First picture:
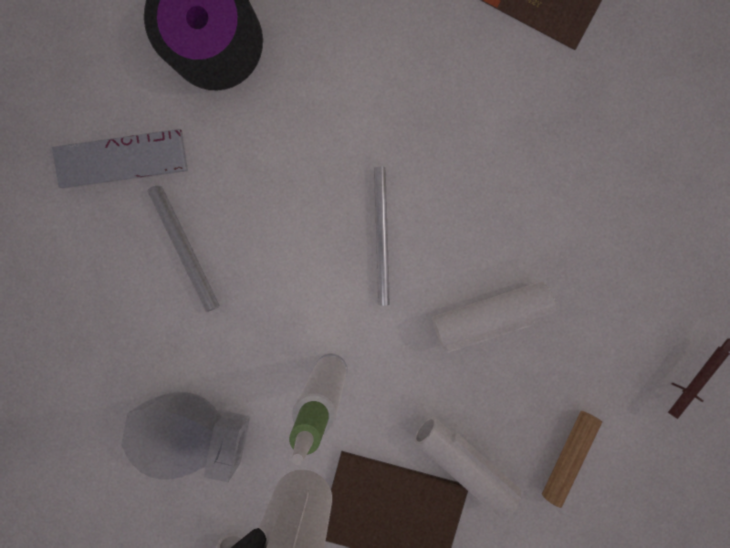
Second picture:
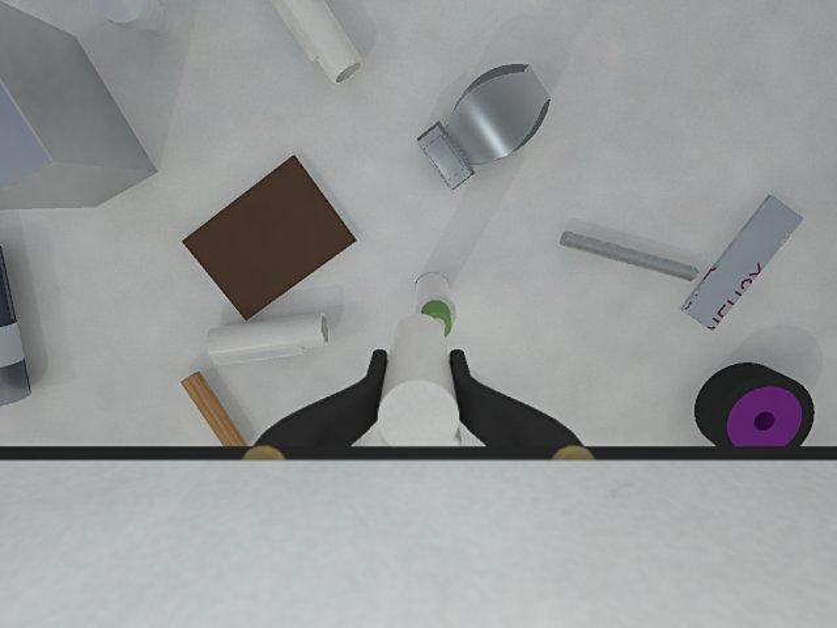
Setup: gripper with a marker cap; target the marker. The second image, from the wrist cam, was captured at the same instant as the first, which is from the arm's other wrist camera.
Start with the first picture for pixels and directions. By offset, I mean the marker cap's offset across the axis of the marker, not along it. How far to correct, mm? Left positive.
4.5 mm
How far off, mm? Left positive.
-4.5 mm
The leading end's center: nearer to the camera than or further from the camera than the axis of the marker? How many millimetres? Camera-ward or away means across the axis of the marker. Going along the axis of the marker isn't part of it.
further, 4.2 mm
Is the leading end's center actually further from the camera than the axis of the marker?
yes
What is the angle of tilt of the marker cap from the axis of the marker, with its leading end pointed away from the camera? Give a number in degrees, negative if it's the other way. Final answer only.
0
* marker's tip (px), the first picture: (297, 459)
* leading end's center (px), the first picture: (302, 497)
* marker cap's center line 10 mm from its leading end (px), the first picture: (294, 527)
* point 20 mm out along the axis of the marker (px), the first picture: (277, 511)
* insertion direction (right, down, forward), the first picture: [0.02, -0.06, 1.00]
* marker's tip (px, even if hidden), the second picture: (438, 335)
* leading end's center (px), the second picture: (418, 338)
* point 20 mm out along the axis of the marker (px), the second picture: (441, 356)
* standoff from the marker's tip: 7.5 mm
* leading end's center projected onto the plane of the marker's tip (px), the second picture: (418, 331)
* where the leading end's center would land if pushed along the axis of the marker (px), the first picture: (308, 479)
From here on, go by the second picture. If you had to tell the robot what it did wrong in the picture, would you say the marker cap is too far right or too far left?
I'd say it's too far left.
